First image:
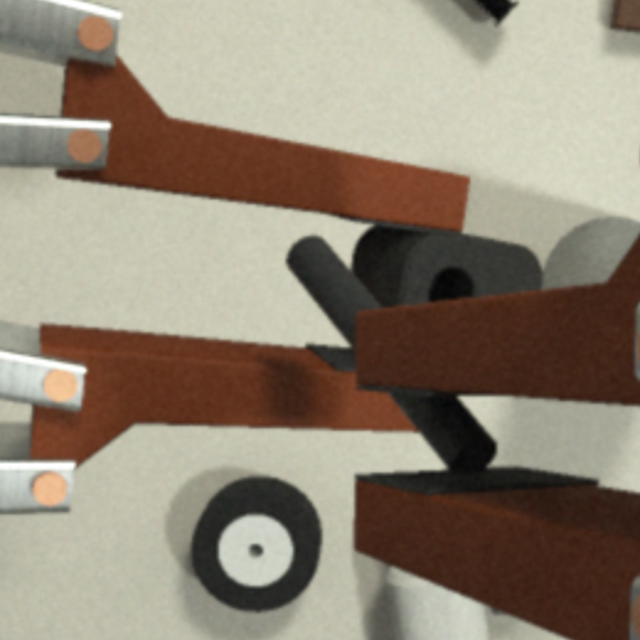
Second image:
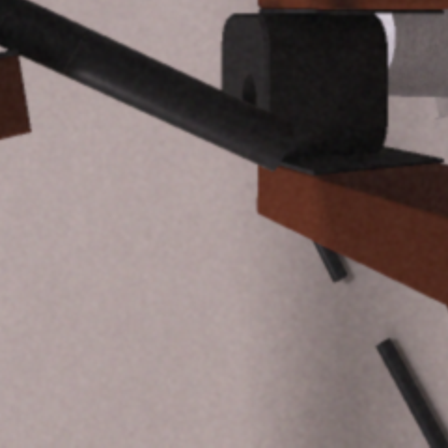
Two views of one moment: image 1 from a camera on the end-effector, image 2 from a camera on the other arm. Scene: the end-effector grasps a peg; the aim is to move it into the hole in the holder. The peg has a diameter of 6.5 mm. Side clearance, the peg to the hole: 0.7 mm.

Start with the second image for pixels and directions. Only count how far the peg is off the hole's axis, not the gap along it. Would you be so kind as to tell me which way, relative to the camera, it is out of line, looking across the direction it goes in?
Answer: Toward the camera
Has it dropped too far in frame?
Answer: Yes
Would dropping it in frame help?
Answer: No
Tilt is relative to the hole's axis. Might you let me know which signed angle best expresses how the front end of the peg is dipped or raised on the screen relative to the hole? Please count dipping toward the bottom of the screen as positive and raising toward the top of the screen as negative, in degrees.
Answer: +27°
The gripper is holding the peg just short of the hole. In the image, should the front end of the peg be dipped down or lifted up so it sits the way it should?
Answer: up
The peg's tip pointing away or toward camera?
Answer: toward
